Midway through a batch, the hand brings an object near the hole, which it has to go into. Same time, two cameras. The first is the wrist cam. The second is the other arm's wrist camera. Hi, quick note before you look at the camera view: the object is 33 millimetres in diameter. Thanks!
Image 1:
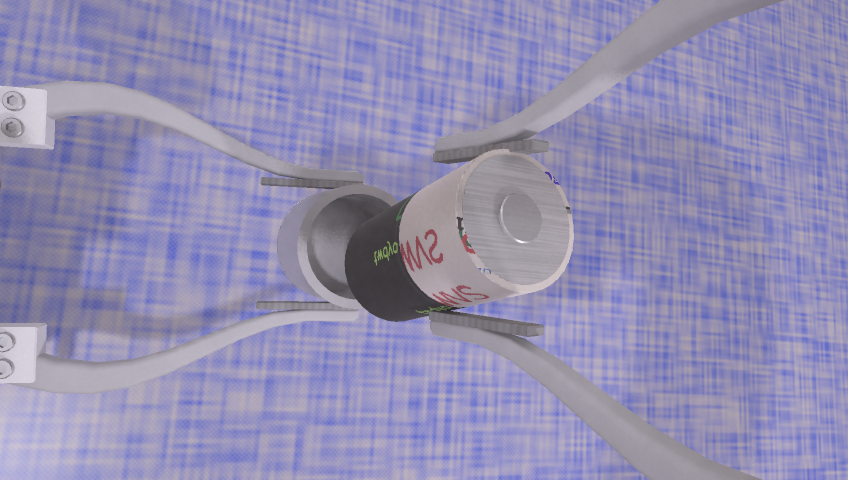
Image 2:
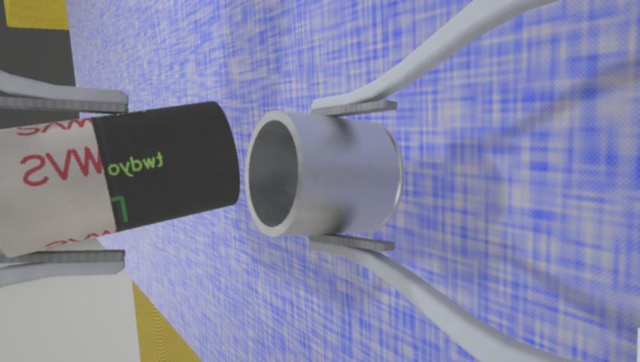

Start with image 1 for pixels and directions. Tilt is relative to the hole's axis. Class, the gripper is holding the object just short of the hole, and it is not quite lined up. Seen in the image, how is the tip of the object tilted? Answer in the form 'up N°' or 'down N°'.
down 13.5°
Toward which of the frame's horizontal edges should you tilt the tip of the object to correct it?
Toward the top edge
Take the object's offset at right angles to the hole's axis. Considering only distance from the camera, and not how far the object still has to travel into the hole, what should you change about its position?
Move it closer to the camera
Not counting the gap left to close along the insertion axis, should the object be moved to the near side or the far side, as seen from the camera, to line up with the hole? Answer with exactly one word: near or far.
near
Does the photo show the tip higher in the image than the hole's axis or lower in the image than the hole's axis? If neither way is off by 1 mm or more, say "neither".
Lower
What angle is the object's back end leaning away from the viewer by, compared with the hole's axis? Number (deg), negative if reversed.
6.4
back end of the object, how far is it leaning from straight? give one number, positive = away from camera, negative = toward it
+6.4°
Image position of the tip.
(394, 267)
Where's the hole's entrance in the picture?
(359, 246)
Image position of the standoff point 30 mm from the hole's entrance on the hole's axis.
(391, 248)
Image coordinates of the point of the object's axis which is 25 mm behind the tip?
(436, 251)
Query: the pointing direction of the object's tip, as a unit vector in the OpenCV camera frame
[-0.49, 0.21, 0.84]
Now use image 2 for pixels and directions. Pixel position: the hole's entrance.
(271, 173)
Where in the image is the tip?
(222, 153)
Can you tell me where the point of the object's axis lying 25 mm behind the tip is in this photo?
(139, 168)
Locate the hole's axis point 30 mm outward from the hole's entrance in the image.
(175, 170)
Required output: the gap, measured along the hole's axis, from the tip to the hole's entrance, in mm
13.3
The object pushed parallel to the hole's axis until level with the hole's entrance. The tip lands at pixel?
(261, 155)
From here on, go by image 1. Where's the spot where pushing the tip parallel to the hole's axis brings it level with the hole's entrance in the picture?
(380, 265)
